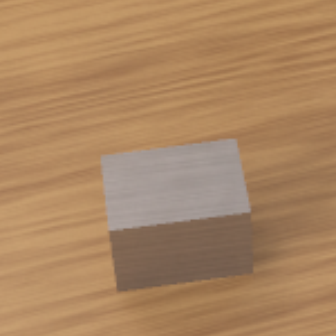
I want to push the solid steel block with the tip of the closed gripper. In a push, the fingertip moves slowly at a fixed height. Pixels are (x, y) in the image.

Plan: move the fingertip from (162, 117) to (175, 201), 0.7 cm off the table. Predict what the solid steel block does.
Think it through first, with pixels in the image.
In the image, it goes mostly down.
The center of mass is at (176, 214). Projected to the push's height, it's at (177, 225).
The push's line passes through the center of mass.
Pushing down, through the center of mass, slides it with almost no turn.
Answer: It slides along with almost no turn.
